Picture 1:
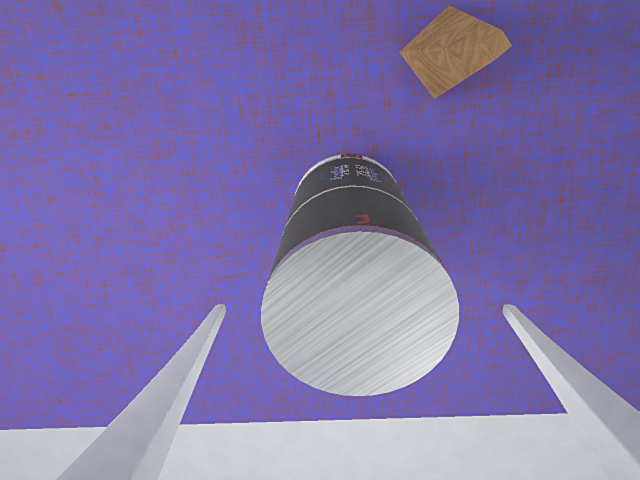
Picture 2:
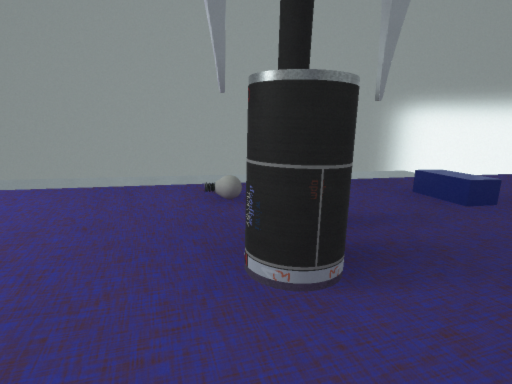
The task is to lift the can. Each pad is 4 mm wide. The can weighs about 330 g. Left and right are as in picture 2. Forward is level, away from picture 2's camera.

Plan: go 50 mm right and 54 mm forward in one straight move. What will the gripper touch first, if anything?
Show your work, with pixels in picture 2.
Path of the gripper's tip: (305, 96) to (358, 105)
Height above the table: 112 mm to 112 mm
After 19 mm, a finger hits the can at (249, 76).
Answer: The can
